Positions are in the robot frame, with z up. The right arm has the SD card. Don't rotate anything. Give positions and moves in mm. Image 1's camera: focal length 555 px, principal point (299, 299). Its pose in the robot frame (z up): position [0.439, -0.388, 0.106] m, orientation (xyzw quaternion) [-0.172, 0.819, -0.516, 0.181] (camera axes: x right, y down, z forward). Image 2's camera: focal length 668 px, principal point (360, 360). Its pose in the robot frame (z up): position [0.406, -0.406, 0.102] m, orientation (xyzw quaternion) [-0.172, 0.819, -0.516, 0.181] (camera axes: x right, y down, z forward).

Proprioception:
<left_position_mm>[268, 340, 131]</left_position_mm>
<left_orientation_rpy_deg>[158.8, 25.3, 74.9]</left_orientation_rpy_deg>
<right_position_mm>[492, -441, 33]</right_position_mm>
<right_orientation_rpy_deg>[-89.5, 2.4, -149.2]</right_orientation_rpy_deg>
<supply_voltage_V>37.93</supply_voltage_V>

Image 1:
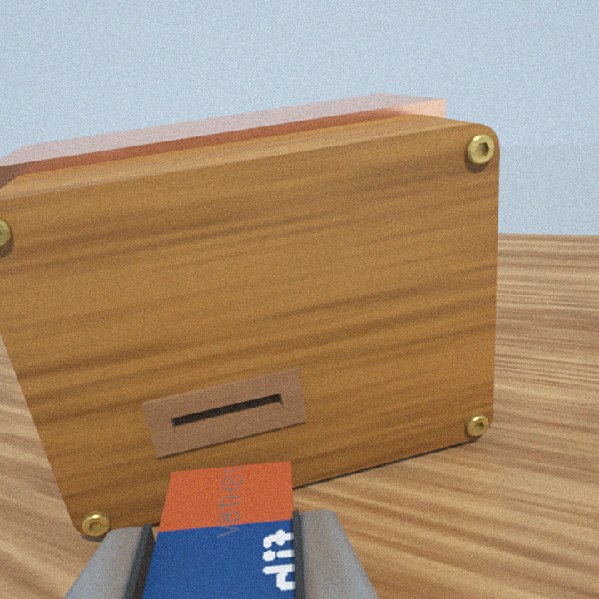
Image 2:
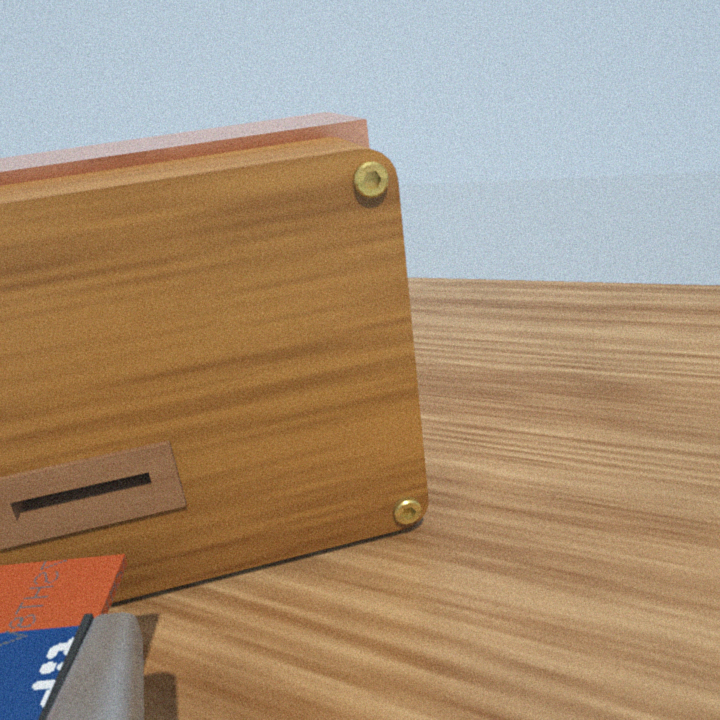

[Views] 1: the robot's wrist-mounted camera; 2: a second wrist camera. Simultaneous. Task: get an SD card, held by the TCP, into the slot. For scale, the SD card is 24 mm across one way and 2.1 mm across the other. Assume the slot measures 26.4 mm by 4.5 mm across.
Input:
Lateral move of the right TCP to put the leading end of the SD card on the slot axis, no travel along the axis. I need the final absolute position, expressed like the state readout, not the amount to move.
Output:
[491, -442, 32]
